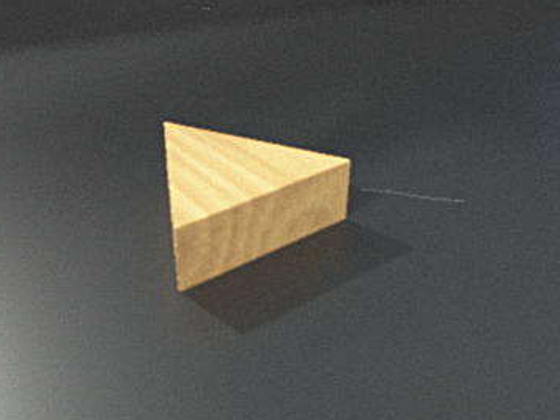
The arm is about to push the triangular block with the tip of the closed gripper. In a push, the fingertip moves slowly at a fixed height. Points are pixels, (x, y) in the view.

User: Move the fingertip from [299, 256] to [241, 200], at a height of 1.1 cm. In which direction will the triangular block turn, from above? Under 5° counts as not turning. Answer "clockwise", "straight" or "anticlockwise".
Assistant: straight
